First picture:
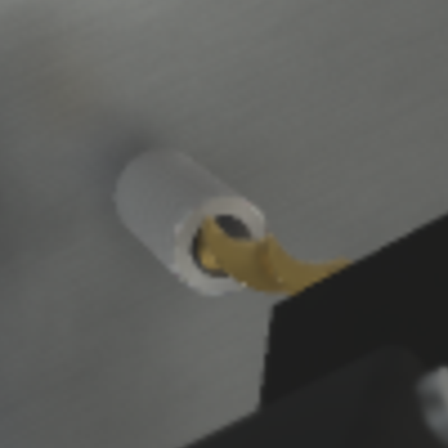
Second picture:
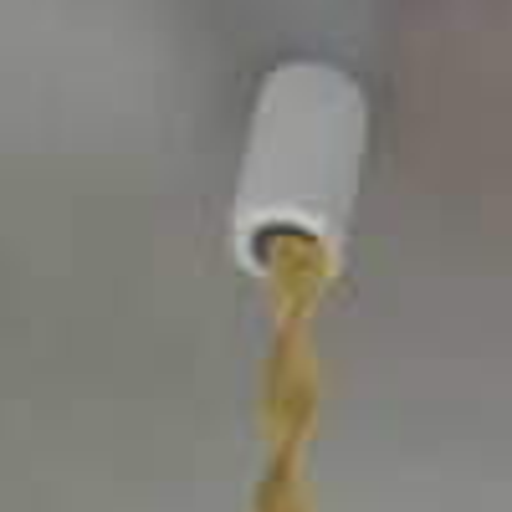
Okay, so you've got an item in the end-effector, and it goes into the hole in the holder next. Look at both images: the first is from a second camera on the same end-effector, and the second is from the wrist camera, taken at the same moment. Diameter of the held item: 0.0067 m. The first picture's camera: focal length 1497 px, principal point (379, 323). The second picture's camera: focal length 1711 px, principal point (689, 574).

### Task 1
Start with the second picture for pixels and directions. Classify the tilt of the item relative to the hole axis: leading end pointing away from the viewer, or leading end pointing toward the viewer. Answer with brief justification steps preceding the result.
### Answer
If it were straight, the item would be seen about 45° from end-on
It's seen about 53° from end-on
Its back end leans 53 - 45 = 8° away from the viewer, so its leading end points toward the viewer
Answer: Toward
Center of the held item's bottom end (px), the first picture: (209, 243)
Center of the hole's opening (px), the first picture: (222, 246)
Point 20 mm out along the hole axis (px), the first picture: (283, 298)
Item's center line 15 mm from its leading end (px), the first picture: (264, 262)
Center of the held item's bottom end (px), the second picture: (300, 247)
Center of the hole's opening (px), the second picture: (286, 249)
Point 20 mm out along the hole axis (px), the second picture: (260, 382)
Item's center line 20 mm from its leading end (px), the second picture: (290, 399)
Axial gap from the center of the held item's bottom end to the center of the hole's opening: 0.6 mm
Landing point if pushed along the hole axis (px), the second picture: (301, 243)
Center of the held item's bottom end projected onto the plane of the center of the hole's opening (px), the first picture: (208, 241)
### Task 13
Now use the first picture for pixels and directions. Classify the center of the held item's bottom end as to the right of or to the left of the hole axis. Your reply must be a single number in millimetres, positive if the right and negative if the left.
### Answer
-1.8
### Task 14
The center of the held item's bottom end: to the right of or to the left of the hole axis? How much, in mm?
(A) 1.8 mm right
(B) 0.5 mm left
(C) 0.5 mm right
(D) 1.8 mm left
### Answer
D
